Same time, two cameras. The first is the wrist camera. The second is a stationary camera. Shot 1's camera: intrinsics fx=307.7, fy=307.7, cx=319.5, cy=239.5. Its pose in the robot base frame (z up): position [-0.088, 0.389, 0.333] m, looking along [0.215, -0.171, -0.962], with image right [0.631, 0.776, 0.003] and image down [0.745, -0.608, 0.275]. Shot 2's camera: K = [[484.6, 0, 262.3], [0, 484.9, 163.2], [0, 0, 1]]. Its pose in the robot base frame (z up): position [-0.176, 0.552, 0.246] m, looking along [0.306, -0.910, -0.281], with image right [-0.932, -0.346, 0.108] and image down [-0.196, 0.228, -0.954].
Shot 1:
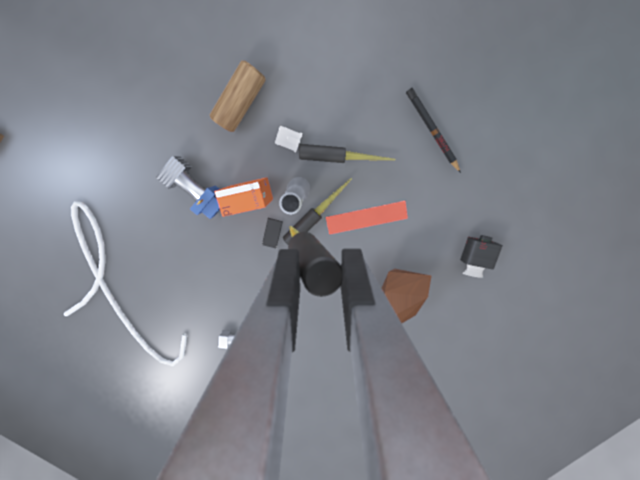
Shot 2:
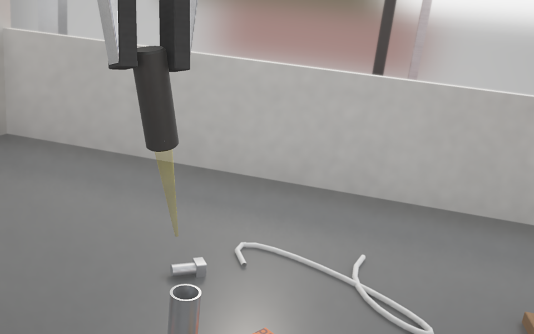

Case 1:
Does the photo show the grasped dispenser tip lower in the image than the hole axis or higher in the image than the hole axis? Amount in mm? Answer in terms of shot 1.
11 mm lower
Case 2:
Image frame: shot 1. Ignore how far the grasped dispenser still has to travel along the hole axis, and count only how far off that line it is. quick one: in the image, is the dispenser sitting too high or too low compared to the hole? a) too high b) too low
b
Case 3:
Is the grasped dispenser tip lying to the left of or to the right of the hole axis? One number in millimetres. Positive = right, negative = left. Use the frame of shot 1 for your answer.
2
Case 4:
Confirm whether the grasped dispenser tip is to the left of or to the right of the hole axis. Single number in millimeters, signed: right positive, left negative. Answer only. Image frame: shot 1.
2
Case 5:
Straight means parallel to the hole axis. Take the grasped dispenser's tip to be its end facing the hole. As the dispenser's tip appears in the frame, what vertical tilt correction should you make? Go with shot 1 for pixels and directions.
Tip tilted up
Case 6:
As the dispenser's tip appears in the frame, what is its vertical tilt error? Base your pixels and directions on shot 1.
Tip tilted down
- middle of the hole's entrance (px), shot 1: (290, 203)
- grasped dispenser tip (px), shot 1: (290, 227)
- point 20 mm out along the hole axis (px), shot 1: (287, 208)
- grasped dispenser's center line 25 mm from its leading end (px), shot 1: (295, 235)
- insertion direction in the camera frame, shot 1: [0.00, -0.27, 0.96]
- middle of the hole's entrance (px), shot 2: (185, 292)
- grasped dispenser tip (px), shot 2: (176, 235)
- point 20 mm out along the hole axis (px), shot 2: (188, 258)
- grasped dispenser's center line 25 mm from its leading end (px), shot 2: (170, 194)
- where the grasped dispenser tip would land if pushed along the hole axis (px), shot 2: (173, 282)
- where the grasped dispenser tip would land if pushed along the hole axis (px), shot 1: (293, 218)
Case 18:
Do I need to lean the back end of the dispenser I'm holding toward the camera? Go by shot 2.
No.
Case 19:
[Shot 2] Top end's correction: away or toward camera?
away
